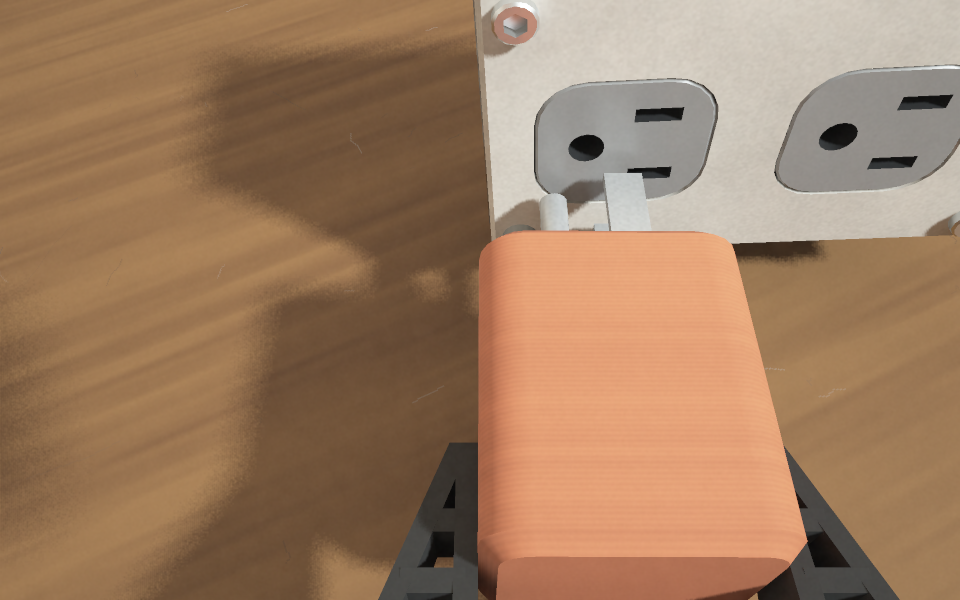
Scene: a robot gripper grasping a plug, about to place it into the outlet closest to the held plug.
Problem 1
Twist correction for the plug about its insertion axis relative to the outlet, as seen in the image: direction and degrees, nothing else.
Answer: counterclockwise 3.4°

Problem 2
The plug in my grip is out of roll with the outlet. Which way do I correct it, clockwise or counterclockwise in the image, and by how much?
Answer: Counterclockwise, by 3.4°.

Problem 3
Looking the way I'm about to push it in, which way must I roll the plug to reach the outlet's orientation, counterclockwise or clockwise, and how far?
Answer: Counterclockwise, 3.4°.

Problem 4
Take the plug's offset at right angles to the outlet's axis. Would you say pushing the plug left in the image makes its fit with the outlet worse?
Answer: Yes

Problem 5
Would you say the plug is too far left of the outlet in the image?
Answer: Yes

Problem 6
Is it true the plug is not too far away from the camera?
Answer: No
